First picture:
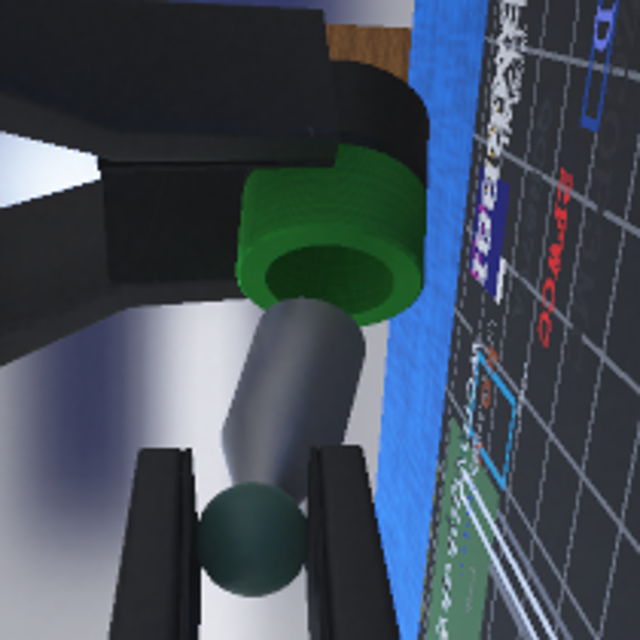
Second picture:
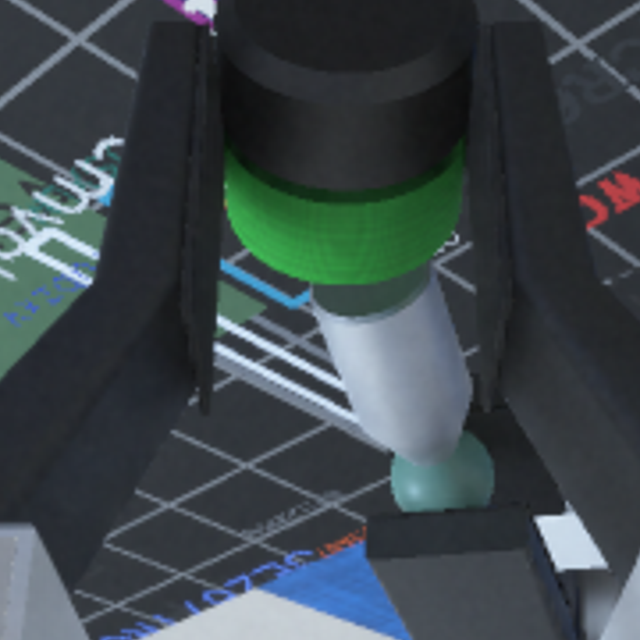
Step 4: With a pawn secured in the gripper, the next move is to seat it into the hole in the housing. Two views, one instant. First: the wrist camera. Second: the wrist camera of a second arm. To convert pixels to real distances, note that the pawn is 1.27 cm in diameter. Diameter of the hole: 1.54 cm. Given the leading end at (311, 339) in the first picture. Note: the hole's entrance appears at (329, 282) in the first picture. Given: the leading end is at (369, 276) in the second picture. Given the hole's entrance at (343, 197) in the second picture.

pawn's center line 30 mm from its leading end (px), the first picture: (251, 543)
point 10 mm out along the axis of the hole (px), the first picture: (325, 358)
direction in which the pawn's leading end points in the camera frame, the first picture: [0.20, -0.79, 0.58]
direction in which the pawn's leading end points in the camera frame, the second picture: [-0.26, -0.80, -0.54]
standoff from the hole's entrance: 9 mm
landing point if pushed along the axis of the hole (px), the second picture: (371, 212)
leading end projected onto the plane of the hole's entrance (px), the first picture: (316, 268)
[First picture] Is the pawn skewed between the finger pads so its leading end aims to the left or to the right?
right
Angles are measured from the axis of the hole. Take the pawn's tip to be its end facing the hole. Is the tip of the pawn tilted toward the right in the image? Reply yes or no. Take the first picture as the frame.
yes
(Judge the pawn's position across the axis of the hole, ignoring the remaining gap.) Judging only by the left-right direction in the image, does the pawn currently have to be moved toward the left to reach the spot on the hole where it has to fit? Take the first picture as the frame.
No
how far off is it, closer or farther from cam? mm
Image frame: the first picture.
closer, 3 mm
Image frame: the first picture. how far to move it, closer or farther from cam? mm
farther, 3 mm
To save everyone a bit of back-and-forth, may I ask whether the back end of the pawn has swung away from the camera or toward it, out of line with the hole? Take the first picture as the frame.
Toward
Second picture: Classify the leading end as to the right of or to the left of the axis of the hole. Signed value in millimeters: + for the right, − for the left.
3
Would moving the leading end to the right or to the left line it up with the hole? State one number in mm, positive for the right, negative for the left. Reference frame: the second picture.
-3
